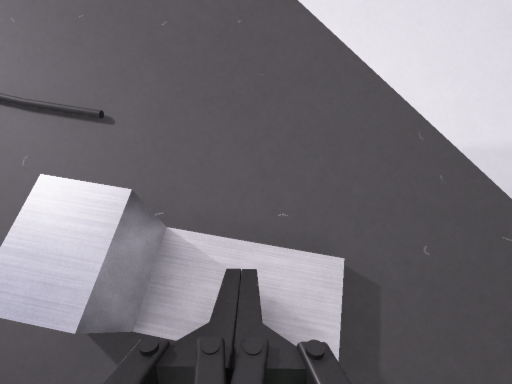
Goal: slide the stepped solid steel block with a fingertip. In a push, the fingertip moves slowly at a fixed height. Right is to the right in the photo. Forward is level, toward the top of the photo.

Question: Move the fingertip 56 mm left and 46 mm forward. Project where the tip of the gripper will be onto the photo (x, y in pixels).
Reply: (116, 178)

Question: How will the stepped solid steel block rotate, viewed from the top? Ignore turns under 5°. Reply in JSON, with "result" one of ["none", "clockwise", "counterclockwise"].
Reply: {"result": "counterclockwise"}
